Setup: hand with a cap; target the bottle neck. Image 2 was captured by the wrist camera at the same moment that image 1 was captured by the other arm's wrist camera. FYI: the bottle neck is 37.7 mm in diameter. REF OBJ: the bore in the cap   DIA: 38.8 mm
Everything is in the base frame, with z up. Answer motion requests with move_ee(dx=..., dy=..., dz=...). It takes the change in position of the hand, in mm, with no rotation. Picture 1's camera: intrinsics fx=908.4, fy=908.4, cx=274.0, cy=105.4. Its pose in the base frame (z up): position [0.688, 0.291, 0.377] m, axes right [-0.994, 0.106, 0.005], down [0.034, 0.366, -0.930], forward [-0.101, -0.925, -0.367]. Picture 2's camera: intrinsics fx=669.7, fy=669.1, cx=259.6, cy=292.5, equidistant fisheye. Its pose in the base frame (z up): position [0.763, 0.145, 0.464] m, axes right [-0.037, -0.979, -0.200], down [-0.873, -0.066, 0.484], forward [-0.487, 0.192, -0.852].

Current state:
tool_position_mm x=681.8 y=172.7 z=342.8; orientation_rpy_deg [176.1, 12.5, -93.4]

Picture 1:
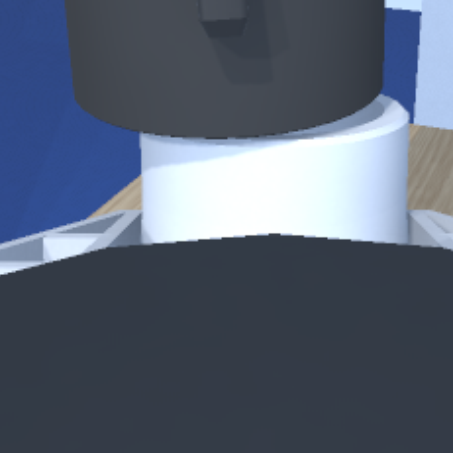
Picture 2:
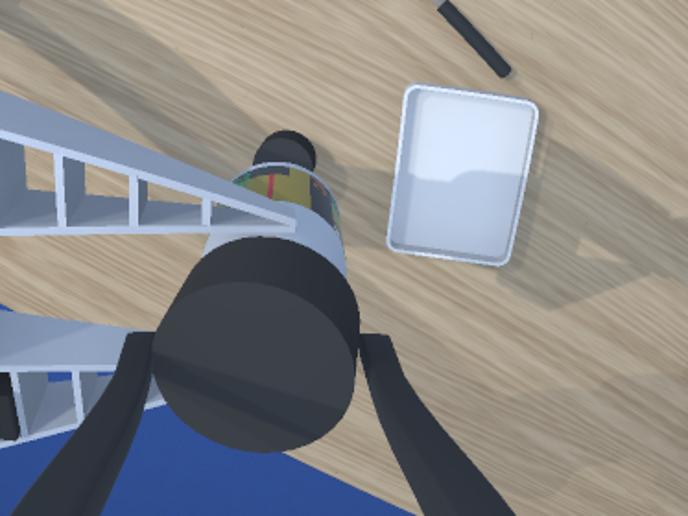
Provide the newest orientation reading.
[176.1, 12.5, -93.4]
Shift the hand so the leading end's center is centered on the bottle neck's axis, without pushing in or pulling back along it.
move_ee(dx=-6.3, dy=0.2, dz=0.0)
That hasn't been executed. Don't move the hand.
move_ee(dx=0.0, dy=0.0, dz=0.0)
